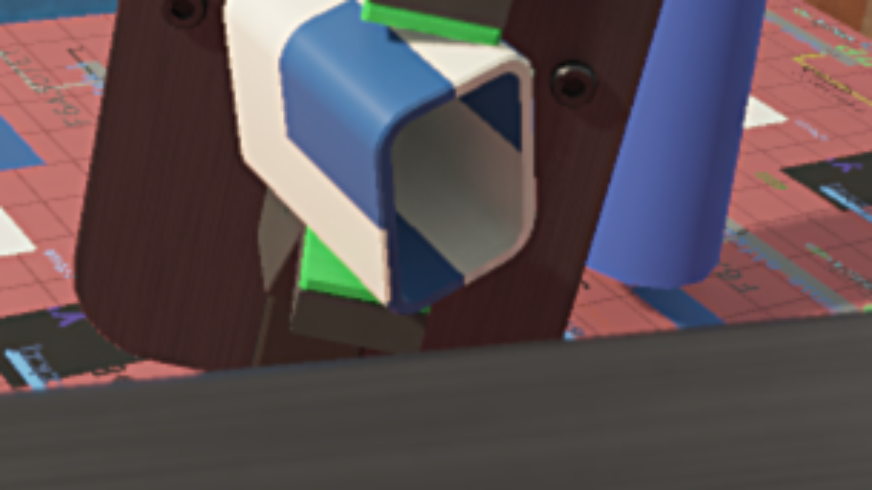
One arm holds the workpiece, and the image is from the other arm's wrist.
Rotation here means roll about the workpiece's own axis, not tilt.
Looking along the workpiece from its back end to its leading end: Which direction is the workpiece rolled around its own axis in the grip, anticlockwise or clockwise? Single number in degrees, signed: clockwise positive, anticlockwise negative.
+18
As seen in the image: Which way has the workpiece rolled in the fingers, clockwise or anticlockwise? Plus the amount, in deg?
Anticlockwise, 18°
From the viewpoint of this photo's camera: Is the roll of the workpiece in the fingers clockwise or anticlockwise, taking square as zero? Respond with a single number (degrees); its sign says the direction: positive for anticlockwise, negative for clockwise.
+18
